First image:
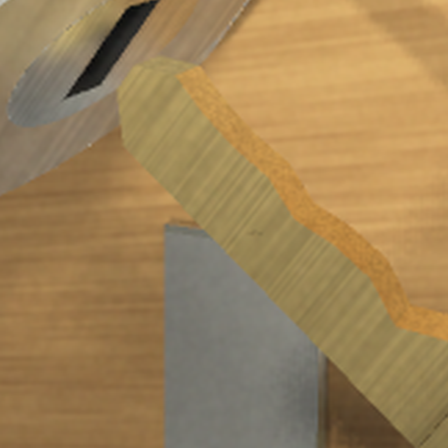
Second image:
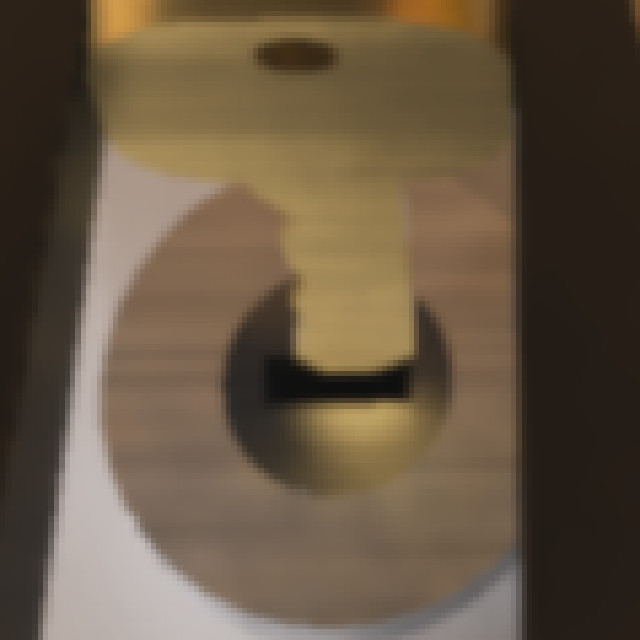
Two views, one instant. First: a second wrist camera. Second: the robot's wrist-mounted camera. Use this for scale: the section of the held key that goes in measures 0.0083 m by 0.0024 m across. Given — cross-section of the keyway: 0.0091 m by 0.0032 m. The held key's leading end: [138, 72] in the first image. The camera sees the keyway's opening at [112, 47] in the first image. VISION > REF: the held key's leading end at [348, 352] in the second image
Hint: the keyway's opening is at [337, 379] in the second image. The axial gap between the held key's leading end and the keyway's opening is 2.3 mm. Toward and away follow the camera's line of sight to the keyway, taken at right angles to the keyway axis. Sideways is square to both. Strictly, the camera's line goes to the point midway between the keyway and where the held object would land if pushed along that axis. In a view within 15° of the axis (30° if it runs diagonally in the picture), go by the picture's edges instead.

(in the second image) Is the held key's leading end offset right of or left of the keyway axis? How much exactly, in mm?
right, 1.0 mm

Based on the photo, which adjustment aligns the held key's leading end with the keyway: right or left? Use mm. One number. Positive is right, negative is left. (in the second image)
-1.0

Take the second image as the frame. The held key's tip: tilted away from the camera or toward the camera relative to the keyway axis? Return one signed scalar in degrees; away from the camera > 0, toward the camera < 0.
0

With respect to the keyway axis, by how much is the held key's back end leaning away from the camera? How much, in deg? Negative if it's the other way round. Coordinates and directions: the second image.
0

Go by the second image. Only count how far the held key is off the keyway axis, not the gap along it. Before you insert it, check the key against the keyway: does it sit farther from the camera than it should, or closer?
Farther
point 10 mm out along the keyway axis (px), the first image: [206, 140]
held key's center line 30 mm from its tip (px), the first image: [430, 366]
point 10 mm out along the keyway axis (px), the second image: [326, 327]
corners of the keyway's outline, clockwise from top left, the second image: [264, 355], [410, 352], [410, 404], [262, 407]
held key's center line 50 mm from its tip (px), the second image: [295, 7]
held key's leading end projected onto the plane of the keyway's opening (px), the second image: [351, 363]
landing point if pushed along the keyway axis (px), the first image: [118, 51]
